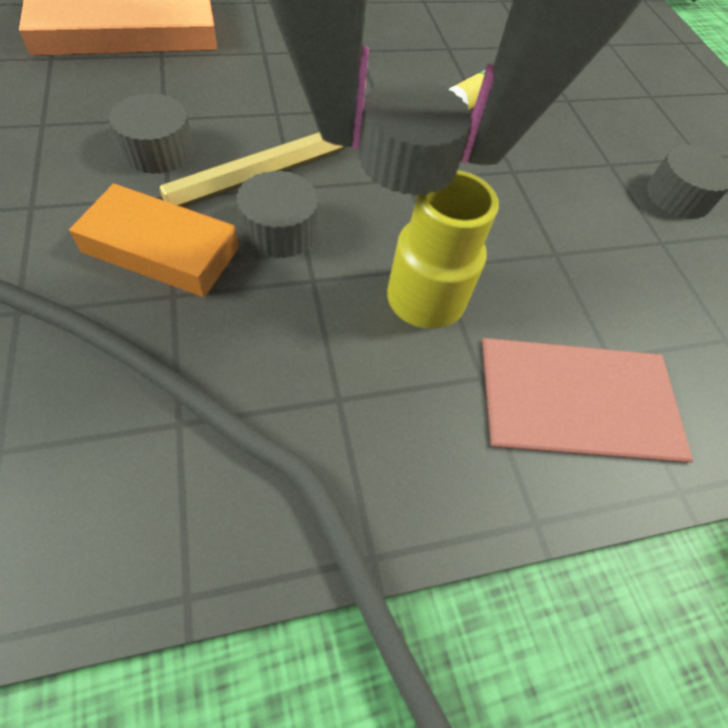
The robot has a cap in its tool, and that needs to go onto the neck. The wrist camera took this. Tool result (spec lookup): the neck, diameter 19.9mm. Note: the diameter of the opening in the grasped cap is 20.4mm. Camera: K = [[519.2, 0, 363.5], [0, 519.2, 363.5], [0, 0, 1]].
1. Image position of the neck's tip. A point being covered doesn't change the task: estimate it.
[458, 196]
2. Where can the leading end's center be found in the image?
[408, 160]
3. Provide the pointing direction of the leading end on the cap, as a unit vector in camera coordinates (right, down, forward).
[-0.09, 0.51, 0.86]
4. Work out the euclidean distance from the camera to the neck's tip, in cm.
13.4 cm
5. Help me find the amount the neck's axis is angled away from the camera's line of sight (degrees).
50.7 degrees
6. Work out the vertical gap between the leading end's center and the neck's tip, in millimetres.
3 mm
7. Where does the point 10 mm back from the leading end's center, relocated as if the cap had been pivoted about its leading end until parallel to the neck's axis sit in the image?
[415, 122]
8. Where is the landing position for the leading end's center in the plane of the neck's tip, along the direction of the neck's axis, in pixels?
[406, 171]
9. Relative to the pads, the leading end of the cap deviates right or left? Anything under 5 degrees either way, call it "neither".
neither
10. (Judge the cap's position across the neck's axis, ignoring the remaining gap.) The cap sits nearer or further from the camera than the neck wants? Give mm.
Further, 4 mm.
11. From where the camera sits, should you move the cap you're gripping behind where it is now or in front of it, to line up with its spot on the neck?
In front
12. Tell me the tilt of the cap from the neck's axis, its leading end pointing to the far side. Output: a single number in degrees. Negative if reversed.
0.0
